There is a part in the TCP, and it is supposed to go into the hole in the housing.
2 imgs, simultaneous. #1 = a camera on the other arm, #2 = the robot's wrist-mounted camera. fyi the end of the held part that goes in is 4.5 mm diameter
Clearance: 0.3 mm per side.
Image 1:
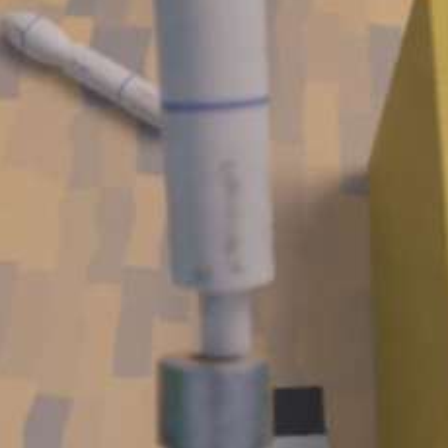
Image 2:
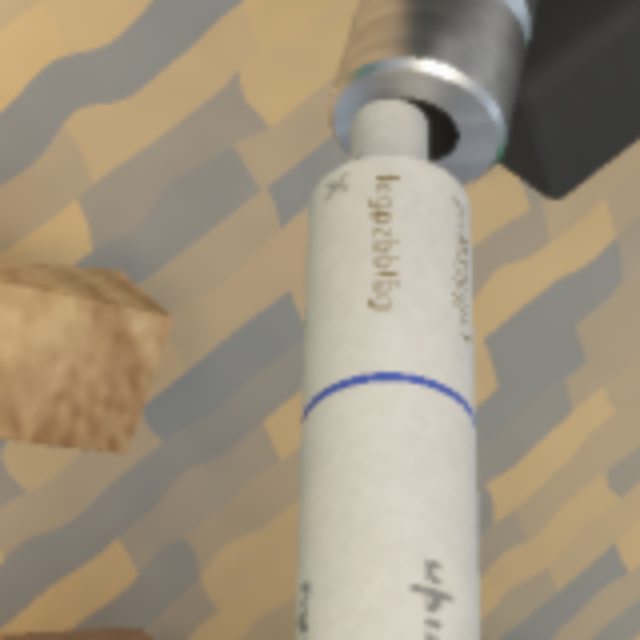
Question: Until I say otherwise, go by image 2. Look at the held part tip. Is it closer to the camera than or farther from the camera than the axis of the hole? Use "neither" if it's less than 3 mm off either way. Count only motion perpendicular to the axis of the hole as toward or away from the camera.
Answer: neither

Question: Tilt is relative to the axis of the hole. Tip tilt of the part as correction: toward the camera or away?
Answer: As correction, the tip should be tilted 2° toward the camera.

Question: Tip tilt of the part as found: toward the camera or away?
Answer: As found, the tip is tilted 2° away from the camera.

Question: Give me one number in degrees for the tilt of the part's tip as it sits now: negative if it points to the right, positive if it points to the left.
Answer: +11°

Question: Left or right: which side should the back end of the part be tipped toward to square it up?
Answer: Left
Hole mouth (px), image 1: (214, 357)
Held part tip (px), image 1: (226, 349)
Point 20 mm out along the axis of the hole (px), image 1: (214, 129)
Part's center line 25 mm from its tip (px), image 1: (211, 64)
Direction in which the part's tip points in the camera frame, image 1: [0.05, 0.95, 0.32]
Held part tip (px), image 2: (389, 126)
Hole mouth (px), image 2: (415, 131)
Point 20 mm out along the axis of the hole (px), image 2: (346, 400)
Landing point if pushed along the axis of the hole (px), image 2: (391, 119)
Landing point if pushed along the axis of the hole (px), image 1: (226, 355)

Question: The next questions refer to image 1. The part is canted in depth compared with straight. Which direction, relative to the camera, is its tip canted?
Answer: Away from the camera

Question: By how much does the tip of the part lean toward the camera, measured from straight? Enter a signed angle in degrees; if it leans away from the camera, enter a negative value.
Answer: -10°
